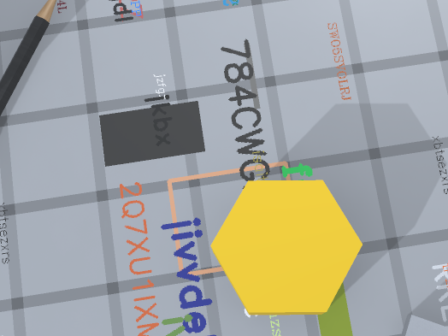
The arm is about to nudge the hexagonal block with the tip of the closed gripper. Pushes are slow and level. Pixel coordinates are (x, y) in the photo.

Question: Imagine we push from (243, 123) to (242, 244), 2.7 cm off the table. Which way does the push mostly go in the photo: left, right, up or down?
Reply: down

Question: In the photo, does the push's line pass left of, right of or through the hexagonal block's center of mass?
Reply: Left of it

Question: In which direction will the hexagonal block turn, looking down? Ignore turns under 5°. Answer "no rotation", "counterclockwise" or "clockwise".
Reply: counterclockwise
